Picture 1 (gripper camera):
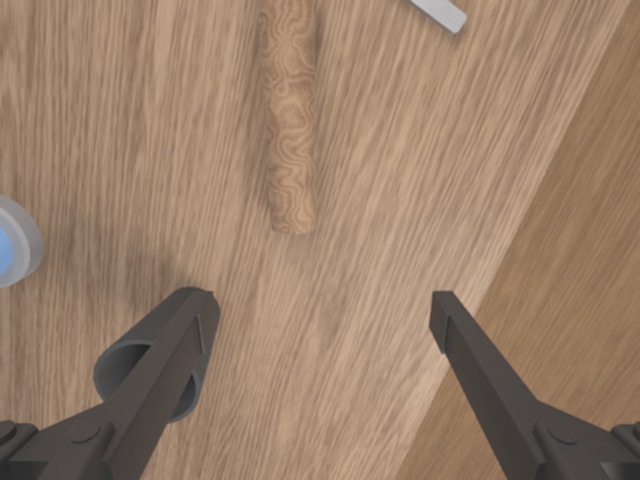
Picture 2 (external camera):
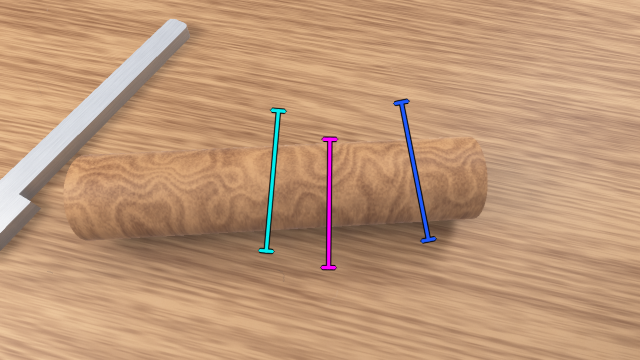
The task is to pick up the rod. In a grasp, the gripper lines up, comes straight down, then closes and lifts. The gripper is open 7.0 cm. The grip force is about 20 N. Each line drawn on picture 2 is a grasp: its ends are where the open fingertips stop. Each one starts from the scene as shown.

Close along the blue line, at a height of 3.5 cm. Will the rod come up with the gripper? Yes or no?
No

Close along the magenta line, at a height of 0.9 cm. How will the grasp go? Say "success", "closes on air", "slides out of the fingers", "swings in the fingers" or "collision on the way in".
success
